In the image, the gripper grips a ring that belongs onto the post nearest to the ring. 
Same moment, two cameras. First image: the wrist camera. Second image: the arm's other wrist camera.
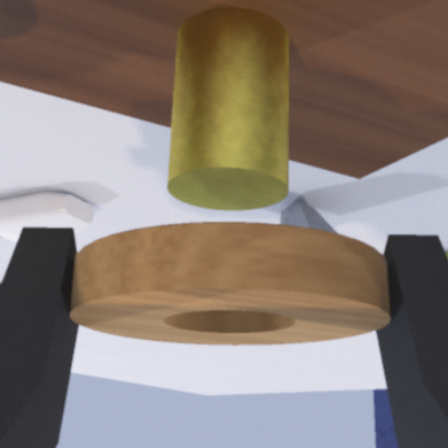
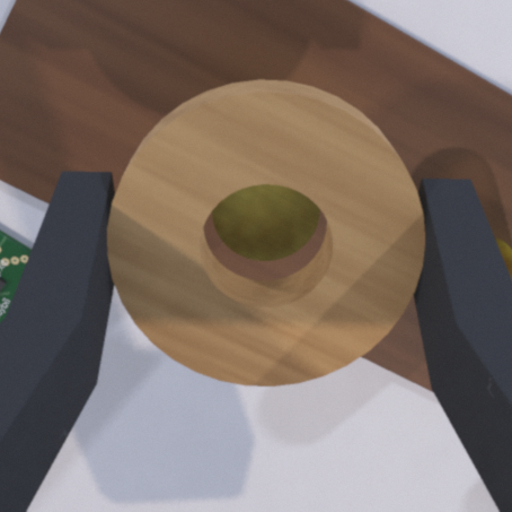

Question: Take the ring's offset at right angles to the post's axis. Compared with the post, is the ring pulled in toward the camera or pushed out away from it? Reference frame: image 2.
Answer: Pulled in
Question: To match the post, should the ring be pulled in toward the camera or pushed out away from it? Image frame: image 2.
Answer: Pushed out
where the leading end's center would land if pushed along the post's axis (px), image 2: [261, 196]
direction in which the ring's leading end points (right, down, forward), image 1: [0.01, -0.93, 0.38]
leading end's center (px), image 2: [265, 224]
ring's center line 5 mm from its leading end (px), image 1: [229, 298]
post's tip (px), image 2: [266, 211]
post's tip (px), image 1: [227, 190]
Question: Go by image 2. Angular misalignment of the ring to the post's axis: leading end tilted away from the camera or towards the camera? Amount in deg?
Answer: 1° away
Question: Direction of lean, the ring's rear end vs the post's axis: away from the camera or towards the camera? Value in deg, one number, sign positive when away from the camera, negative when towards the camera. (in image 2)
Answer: -1
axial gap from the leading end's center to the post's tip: 12 mm
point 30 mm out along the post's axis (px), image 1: [220, 382]
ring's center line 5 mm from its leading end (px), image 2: [265, 236]
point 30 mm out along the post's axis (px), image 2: [276, 296]
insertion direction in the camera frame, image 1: [0.04, -0.92, 0.39]
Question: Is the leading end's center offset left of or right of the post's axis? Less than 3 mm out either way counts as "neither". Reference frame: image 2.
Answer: neither
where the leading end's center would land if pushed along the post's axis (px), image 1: [232, 197]
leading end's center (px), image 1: [229, 266]
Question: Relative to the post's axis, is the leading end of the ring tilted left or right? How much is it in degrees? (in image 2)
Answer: 1° right
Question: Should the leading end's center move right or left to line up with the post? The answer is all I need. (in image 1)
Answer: left
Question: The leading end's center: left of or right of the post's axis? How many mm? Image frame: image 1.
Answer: 1 mm right
